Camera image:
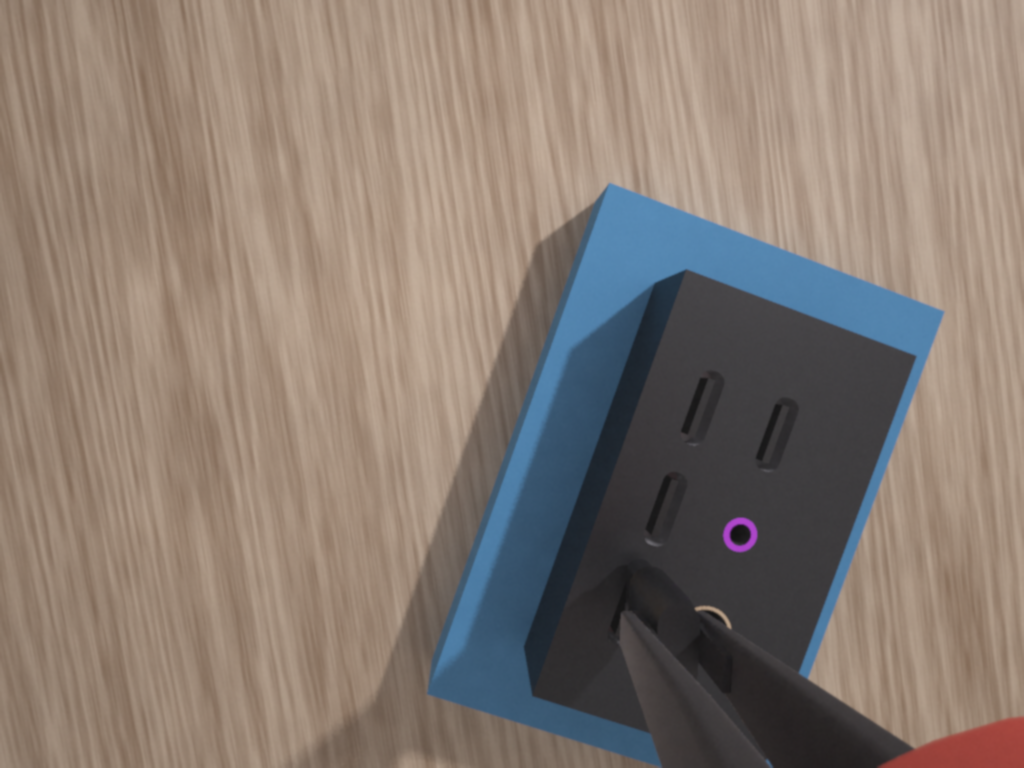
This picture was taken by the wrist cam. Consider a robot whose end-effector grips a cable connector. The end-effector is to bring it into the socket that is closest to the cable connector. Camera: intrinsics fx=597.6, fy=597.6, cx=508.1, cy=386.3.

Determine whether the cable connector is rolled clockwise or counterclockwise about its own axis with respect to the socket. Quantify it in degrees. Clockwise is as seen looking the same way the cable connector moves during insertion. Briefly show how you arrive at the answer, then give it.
Across its leading end, its midline runs from (625, 596) to (649, 596)
Matched to the socket, that would run from (626, 592) to (648, 599)
So it's rolled about 18° counterclockwise
Final answer: 18° counterclockwise
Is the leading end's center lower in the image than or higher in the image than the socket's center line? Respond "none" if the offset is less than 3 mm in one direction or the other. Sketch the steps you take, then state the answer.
Leading end at (637, 596), socket at (629, 609)
Gap along the axis ≈ 3.3 mm
Pushed straight in, it lands at (634, 592)
Its miss has a component of 17.3 px up in the image
Scale that way ≈ 3.25 px/mm
Offset = 17.3 / 3.25 = 5.3 mm
Final answer: higher
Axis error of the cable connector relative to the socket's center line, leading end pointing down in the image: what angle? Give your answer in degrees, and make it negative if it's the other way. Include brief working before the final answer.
Leading end at (637, 596)
30 mm back along its center line: (674, 645)
If it were straight, that would be at (670, 644)
The difference has a component of 1.6 px down in the image
At about 3.96 px/mm, that's 1.6 / 3.96 = 0.4 mm
Its rear end leans asin(0.4 / 30) = 1° that way, so its leading end points up in the image
Final answer: -1
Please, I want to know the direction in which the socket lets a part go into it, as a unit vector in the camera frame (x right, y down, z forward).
[-0.06, -0.05, 1.00]
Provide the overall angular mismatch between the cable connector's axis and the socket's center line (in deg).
2
